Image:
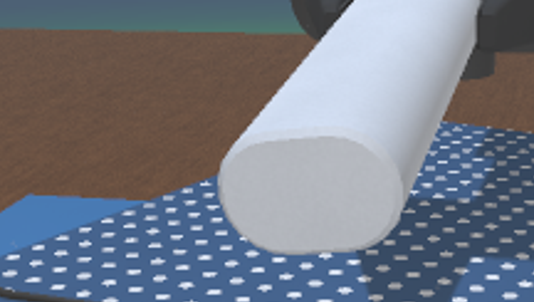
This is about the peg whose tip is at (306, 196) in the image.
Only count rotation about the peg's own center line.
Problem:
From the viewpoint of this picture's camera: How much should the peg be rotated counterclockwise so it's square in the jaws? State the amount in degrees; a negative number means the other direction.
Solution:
-8
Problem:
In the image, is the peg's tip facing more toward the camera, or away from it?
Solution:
toward
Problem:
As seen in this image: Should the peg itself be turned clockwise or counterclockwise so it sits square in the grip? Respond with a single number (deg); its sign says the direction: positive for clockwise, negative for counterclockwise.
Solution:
8
